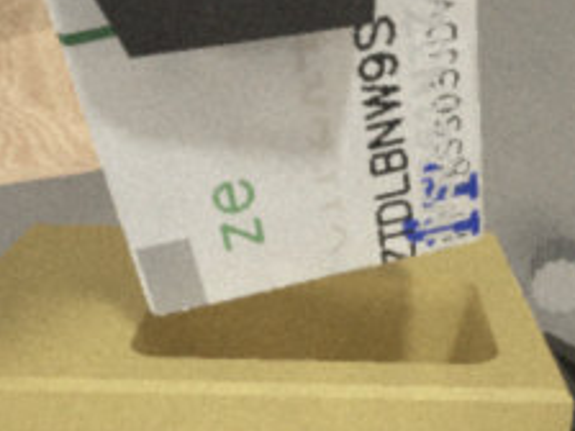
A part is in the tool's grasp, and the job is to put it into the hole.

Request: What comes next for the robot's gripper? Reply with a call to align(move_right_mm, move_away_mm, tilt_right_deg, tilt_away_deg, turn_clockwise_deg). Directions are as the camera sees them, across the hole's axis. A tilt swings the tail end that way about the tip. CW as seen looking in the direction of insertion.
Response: align(1.1, 1.8, 9, 18, 11)
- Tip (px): (301, 222)
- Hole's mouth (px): (316, 312)
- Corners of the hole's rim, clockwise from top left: (166, 270), (472, 276), (504, 365), (123, 356)
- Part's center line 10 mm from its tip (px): (277, 91)
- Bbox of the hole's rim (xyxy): [123, 270, 504, 365]
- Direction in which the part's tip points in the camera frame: [0.15, 0.72, 0.68]
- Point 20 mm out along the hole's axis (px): (320, 31)
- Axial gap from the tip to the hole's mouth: 7.5 mm
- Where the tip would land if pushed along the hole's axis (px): (301, 321)
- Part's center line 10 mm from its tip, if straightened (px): (302, 74)
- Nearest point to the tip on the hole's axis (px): (317, 215)
